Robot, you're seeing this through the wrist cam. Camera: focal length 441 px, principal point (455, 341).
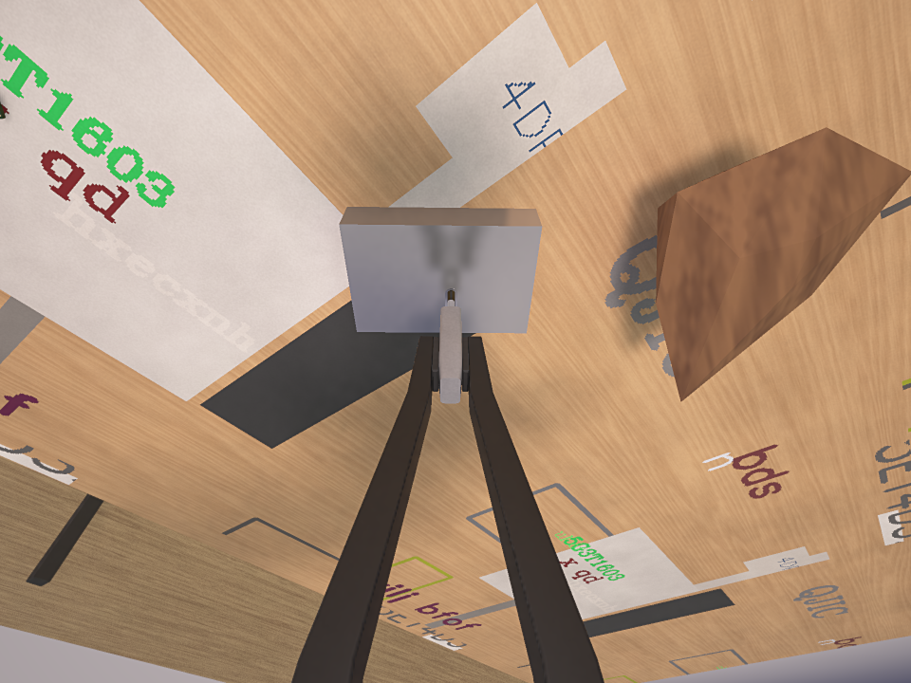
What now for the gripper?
It's lined up and straight, so slide it straight in.
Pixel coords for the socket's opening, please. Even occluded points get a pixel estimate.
(451, 300)
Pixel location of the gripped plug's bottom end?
(451, 308)
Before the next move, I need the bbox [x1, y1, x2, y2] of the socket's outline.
[447, 290, 455, 309]
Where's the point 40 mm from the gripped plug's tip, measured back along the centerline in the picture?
(450, 388)
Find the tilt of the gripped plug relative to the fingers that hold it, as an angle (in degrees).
0.6°
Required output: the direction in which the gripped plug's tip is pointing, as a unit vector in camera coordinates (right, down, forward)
[0.00, -0.64, 0.77]
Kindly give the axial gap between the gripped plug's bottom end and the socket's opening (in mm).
5.5 mm
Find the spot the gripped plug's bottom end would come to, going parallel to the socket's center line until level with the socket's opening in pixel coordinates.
(451, 300)
